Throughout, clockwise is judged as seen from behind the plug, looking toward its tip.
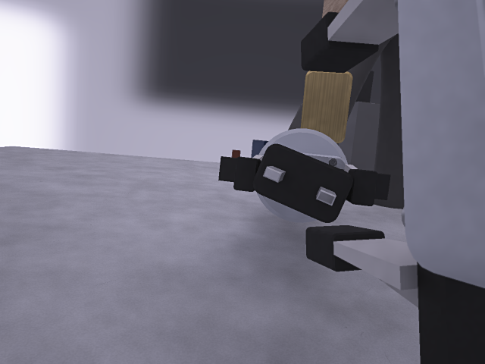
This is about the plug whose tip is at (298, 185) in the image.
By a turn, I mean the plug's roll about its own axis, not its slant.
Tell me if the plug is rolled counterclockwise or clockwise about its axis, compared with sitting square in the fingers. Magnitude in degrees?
16 degrees counterclockwise
